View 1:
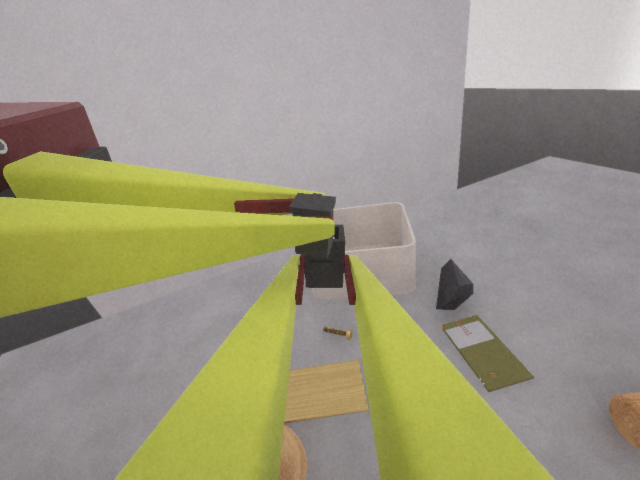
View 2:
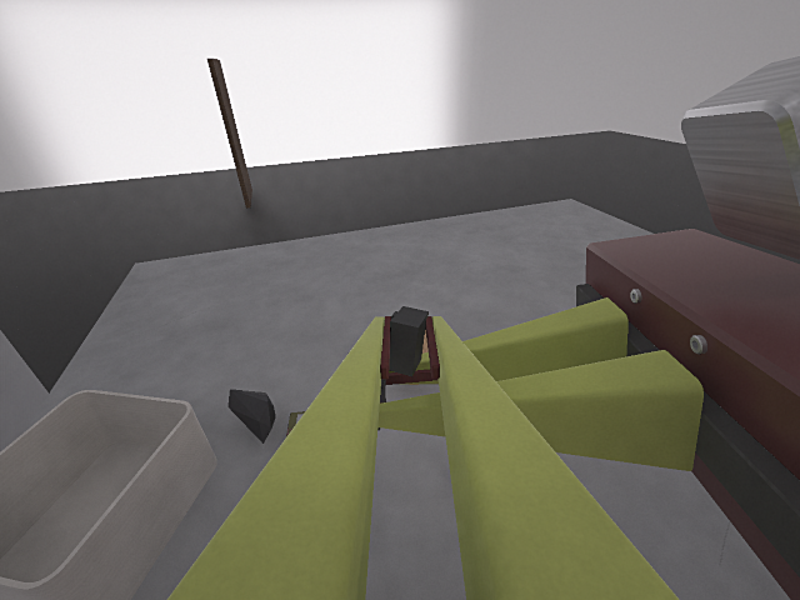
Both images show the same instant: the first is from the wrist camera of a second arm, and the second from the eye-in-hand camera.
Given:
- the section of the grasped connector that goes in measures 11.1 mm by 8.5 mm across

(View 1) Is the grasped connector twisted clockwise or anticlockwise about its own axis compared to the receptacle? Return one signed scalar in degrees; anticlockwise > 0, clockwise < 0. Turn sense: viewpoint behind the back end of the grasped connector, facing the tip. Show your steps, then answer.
Across its tip, its midline runs from (299, 246) to (330, 251)
Matched to the receptacle, that would run from (298, 248) to (330, 248)
So it's rolled about 13° clockwise
Answer: -13

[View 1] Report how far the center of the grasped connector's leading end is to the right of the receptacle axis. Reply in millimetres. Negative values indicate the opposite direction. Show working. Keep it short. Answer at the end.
Tip at (314, 248), receptacle at (324, 232)
Gap along the axis ≈ 2.5 mm
Pushed straight in, it lands at (314, 254)
Its miss has a component of 10.1 px to the left
Scale that way ≈ 2.71 px/mm
Offset = 10.1 / 2.71 = 3.7 mm
Answer: -3.7

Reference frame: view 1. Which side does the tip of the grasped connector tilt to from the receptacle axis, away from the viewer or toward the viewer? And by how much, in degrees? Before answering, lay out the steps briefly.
If it were straight, the grasped connector would be seen about 56° from end-on
It's seen about 51° from end-on
Its back end leans 56 - 51 = 5° toward the viewer, so its tip points away from the viewer
Answer: away, 5°

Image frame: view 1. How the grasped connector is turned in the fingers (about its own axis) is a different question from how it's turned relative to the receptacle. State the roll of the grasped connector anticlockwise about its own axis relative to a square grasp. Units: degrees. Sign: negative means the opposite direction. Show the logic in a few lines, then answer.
Across its tip, its midline runs from (299, 246) to (330, 251)
Square in the fingers, that would run from (298, 249) to (330, 247)
So it's rolled about 18° clockwise
Answer: -18

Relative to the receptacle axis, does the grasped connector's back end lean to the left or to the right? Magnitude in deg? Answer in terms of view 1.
0°

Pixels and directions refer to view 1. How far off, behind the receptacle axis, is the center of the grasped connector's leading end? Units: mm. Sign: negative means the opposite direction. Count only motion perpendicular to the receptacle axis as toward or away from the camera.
-15.0

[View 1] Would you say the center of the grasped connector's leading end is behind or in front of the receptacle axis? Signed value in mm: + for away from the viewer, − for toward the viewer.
-15.0
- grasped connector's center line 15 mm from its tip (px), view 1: (313, 211)
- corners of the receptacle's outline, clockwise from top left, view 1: (310, 227), (338, 227), (339, 238), (309, 238)
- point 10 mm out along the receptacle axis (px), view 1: (324, 209)
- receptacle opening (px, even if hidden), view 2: (363, 363)
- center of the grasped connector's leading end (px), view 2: (405, 365)
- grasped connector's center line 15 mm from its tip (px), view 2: (409, 326)
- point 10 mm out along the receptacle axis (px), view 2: (362, 338)
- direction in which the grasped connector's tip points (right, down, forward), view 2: [-0.08, 0.91, 0.40]
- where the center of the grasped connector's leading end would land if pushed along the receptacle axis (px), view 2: (405, 371)
